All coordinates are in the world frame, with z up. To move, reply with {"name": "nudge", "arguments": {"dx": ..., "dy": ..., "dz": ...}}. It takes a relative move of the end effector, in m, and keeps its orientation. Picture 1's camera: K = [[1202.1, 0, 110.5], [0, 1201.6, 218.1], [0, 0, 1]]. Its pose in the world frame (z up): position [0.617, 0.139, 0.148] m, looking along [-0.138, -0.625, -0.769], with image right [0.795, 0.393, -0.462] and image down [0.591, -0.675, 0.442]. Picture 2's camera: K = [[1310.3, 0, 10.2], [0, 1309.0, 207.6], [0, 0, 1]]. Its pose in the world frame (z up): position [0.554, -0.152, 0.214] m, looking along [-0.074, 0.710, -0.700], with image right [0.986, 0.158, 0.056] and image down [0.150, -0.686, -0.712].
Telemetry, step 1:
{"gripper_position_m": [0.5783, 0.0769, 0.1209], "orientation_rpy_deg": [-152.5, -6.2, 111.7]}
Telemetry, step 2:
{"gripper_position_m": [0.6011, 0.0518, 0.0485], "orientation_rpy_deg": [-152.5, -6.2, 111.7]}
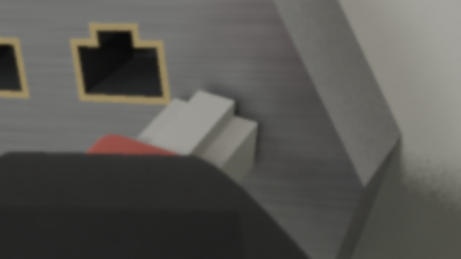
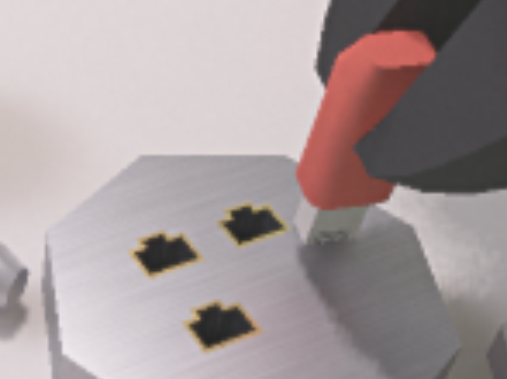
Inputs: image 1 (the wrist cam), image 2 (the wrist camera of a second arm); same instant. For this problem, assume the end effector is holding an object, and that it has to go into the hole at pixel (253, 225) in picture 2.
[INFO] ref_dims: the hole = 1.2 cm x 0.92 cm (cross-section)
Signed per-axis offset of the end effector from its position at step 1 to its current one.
[0.0228, -0.0251, -0.0724]
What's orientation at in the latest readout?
[-152.5, -6.2, 111.7]
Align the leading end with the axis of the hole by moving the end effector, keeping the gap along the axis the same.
{"name": "nudge", "arguments": {"dx": -0.0150, "dy": -0.0014, "dz": 0.0000}}
